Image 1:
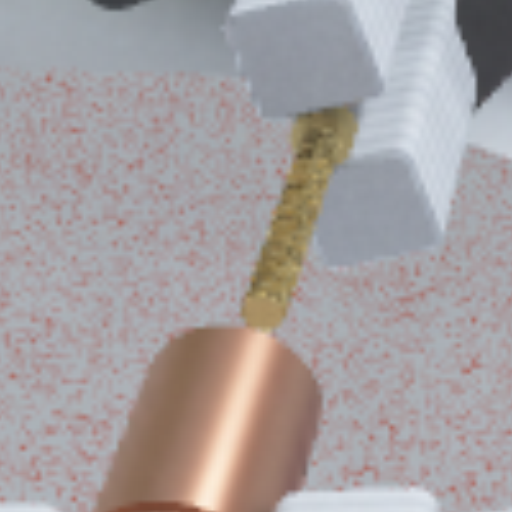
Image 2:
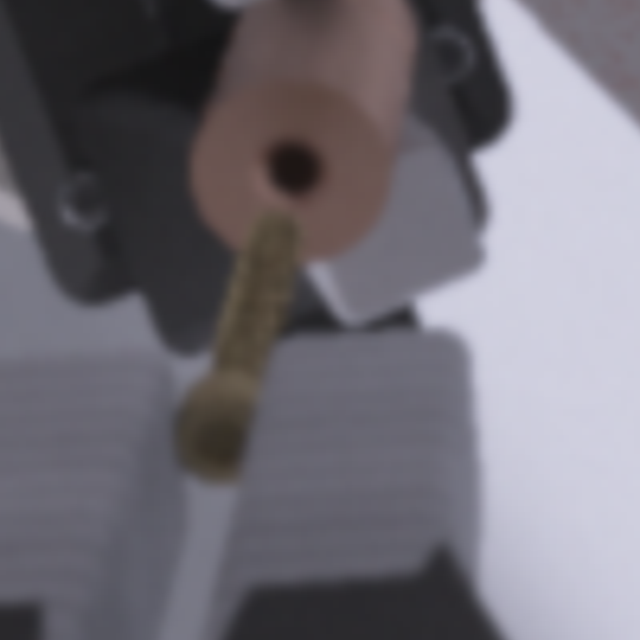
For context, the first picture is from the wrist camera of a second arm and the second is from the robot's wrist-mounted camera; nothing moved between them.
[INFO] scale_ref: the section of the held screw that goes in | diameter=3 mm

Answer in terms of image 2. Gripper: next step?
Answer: It's lined up and straight, so slide it straight in.
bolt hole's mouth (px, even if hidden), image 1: [234, 398]
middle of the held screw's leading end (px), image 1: [262, 315]
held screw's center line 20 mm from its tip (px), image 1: [316, 153]
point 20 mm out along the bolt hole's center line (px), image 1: [294, 220]
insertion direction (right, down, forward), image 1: [-0.08, 0.49, -0.87]
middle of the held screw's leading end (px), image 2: [276, 233]
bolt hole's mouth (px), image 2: [292, 173]
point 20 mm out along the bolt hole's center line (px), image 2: [253, 321]
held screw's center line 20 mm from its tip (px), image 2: [232, 400]
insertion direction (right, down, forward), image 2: [-0.03, -0.24, 0.97]
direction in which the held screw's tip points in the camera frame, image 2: [-0.03, -0.24, 0.97]
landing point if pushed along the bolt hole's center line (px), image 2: [292, 173]
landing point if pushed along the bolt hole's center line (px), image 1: [234, 398]
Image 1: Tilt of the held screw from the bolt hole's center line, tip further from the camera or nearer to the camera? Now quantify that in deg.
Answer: 0.0 deg
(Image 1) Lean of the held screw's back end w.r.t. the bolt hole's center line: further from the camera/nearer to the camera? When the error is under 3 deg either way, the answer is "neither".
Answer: neither
